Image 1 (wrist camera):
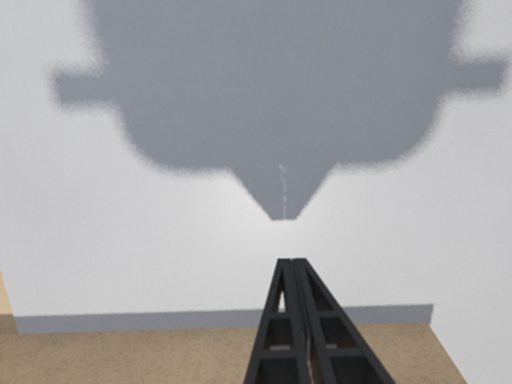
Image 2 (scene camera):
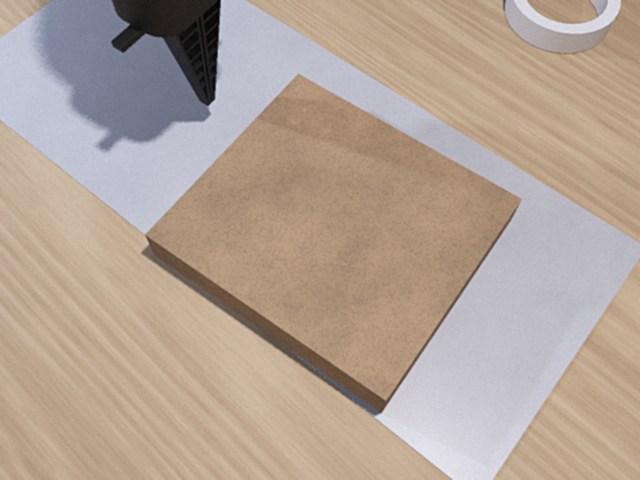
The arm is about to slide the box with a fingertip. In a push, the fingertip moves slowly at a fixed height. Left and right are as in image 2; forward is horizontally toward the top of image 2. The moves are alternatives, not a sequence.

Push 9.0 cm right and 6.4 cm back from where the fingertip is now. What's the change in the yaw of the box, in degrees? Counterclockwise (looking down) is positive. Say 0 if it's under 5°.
-9

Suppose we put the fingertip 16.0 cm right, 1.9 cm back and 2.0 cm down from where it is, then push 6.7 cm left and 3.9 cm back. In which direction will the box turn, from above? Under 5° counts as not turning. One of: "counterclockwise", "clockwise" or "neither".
counterclockwise

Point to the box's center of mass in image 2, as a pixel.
(335, 227)

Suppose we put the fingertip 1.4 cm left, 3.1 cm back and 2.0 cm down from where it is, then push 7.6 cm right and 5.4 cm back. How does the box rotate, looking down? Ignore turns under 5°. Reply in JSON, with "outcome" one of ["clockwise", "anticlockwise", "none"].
{"outcome": "none"}

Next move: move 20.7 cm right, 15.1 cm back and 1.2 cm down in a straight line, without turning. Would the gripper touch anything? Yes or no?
Yes

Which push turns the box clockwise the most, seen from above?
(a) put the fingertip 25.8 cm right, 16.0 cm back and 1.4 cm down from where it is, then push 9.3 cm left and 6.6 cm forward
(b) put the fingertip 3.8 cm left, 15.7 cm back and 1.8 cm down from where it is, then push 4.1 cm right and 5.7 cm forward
(b)

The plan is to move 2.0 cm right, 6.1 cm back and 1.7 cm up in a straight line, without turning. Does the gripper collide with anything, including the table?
No

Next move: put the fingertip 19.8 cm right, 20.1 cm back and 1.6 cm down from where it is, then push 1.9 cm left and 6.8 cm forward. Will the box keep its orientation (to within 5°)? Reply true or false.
false

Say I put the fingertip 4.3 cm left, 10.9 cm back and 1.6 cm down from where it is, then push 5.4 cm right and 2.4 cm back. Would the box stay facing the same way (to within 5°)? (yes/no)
no
